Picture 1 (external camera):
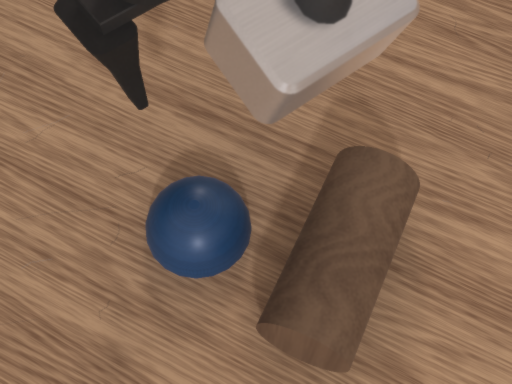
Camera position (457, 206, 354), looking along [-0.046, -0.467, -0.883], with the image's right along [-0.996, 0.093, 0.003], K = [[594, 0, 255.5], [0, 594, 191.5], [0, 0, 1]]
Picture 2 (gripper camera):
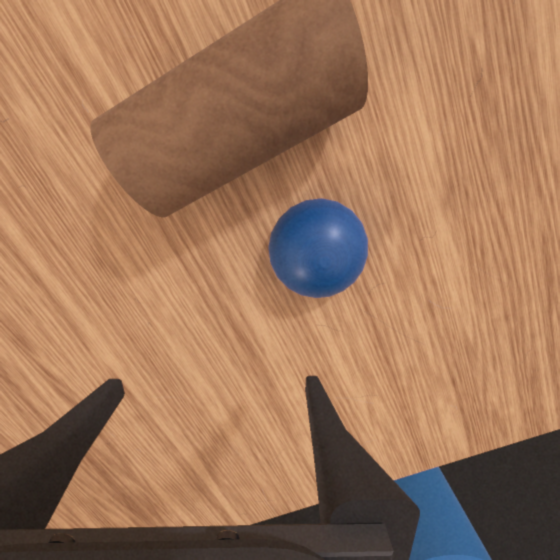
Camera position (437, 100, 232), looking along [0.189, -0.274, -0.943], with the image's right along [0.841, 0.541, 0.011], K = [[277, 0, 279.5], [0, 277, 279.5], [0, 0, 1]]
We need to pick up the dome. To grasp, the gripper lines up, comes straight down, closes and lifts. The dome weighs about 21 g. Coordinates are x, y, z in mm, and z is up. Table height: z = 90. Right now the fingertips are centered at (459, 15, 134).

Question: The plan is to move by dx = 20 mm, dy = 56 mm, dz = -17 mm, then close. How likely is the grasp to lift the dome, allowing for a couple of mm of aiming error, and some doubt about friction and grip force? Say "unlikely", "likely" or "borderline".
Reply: unlikely
